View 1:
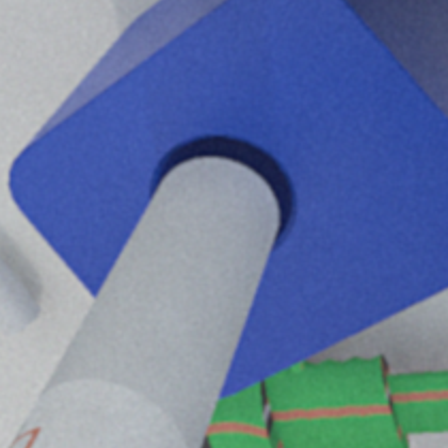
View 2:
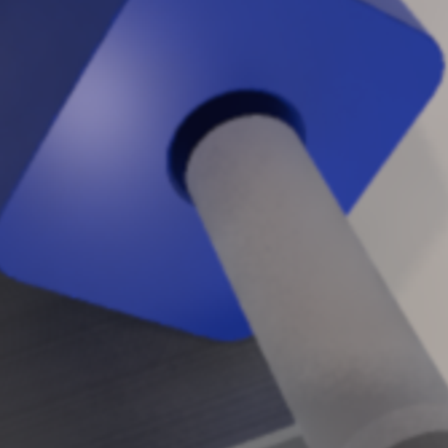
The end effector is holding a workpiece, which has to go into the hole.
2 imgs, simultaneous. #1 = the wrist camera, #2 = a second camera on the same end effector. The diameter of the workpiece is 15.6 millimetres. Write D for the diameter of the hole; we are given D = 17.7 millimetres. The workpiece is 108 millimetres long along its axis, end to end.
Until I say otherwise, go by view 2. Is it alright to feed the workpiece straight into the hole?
Yes. It's lined up and straight, so push it straight in.
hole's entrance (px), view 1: (221, 200)
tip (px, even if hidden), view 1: (217, 209)
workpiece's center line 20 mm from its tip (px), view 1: (184, 280)
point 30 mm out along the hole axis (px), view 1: (170, 310)
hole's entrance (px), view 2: (237, 151)
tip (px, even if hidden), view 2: (243, 164)
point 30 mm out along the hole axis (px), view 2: (311, 294)
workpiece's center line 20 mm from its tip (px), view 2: (292, 257)
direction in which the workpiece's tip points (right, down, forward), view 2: [-0.43, -0.59, 0.68]
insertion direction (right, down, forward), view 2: [-0.43, -0.59, 0.68]
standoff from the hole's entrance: 3 mm
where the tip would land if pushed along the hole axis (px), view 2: (237, 151)
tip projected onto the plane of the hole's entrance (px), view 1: (221, 200)
